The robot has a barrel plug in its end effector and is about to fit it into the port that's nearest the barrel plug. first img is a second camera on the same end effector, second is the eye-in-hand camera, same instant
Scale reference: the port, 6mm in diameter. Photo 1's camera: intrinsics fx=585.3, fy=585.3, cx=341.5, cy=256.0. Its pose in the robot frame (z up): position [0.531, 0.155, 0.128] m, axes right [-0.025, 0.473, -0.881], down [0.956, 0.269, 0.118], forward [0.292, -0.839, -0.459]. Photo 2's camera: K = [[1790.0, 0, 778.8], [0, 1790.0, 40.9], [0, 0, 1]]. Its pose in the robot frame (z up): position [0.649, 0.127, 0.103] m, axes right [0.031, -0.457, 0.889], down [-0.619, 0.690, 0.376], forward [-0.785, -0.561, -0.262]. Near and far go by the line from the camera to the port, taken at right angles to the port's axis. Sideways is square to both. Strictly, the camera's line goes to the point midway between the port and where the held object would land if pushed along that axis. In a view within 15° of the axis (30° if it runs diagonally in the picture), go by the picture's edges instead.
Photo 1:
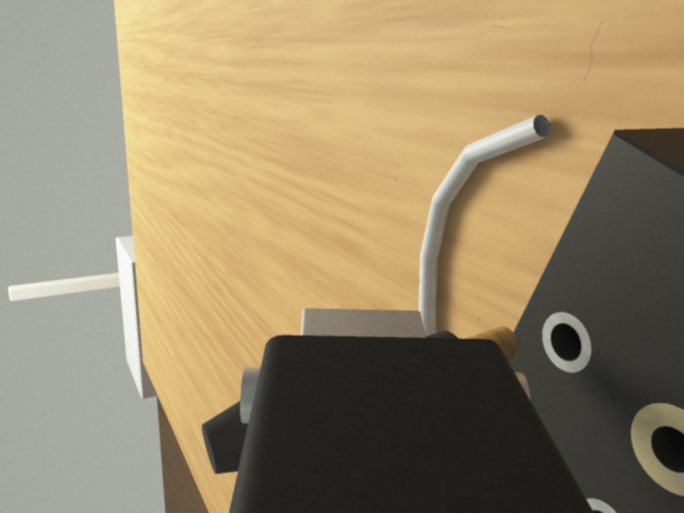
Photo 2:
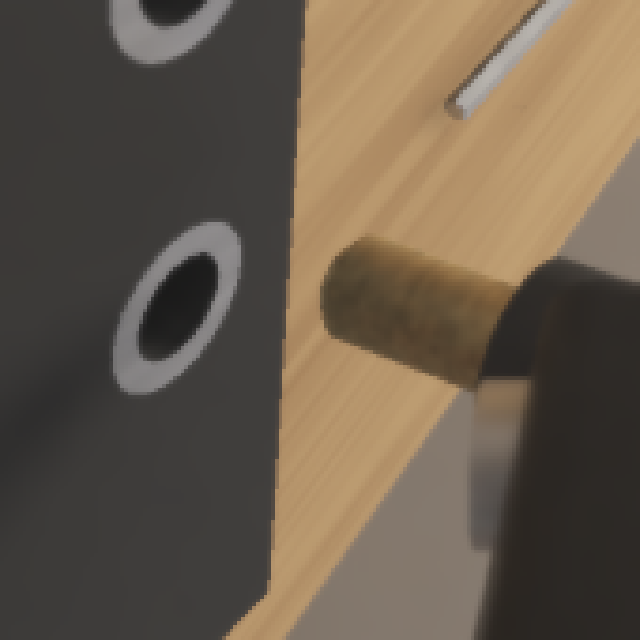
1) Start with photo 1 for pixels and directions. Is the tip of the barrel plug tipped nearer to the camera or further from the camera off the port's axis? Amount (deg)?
Nearer, 6°

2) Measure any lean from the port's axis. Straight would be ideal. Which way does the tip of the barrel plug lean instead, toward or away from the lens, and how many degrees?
Toward the lens, 6°

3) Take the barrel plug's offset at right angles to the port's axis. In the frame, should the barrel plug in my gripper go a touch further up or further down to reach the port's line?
down

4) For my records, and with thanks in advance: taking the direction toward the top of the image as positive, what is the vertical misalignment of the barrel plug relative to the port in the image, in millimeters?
+2.2 mm

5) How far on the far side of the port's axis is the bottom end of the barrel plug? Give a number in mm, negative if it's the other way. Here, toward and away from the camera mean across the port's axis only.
4.4

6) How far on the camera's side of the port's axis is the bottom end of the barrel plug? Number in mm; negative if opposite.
-4.4

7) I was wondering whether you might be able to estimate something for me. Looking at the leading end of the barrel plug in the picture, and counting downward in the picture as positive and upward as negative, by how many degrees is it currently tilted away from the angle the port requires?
-5°
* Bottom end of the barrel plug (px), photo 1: (510, 341)
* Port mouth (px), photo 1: (565, 342)
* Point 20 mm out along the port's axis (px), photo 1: (464, 368)
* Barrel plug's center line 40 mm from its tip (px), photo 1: (270, 427)
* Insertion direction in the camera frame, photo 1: [0.88, -0.12, 0.46]
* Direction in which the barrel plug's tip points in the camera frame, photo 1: [0.90, -0.22, 0.38]
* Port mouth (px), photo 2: (178, 307)
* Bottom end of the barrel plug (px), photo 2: (343, 281)
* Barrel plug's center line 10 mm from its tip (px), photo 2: (512, 345)
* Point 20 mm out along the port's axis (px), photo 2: (517, 482)
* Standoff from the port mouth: 6.6 mm
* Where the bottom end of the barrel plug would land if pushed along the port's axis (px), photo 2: (236, 228)
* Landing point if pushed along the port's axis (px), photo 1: (541, 333)
